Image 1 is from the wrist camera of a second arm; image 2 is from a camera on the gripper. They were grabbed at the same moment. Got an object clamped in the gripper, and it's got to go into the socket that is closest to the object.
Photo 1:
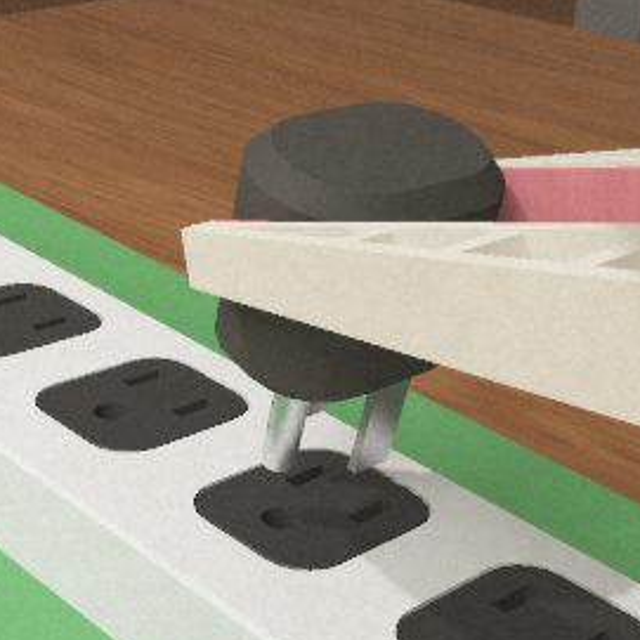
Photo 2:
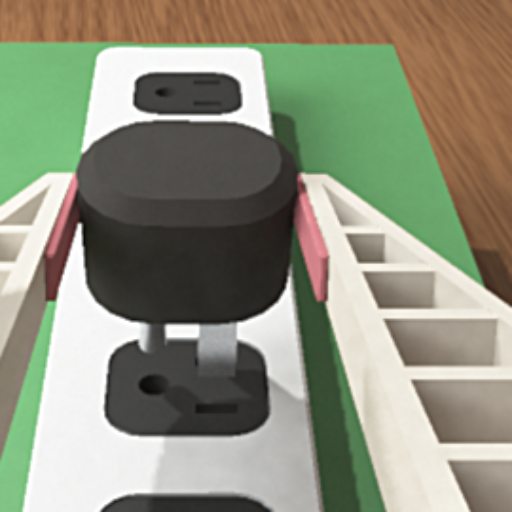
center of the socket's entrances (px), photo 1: (313, 504)
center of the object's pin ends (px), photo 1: (309, 451)
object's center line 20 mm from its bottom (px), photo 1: (339, 325)
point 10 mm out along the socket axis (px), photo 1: (317, 441)
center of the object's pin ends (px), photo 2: (186, 345)
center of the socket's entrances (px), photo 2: (187, 384)
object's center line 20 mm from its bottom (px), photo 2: (187, 266)
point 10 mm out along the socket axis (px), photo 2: (187, 340)
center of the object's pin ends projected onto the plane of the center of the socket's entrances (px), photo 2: (186, 379)
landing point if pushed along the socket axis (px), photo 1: (306, 501)
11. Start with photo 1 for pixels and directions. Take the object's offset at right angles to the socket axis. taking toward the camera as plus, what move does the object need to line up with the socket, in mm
+1 mm
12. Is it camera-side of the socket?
No.
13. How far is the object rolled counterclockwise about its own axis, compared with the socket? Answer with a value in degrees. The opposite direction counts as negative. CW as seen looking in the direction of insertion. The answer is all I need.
0.0
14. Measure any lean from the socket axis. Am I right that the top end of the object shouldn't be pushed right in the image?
Yes
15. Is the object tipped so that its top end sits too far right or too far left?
right
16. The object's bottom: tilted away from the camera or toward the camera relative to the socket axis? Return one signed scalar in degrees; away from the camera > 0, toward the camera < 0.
+8.3
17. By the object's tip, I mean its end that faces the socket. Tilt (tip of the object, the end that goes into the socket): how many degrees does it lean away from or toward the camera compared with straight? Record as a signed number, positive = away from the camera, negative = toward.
8.3°
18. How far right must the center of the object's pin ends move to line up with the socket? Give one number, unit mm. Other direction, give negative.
+1
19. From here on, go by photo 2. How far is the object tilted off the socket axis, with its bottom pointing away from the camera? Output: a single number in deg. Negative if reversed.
+11.7
